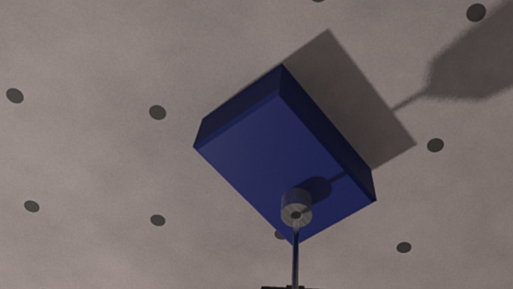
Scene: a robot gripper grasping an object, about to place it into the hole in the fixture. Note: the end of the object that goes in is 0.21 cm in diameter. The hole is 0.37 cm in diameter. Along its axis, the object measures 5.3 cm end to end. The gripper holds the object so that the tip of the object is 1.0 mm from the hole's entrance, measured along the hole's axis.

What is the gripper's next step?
It's lined up and straight, so guide it straight in.
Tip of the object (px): [296, 217]
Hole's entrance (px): [296, 215]
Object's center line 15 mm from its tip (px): [295, 249]
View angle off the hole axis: 41°
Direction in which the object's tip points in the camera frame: [0.03, -0.47, 0.88]
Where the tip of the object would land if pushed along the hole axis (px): [296, 215]
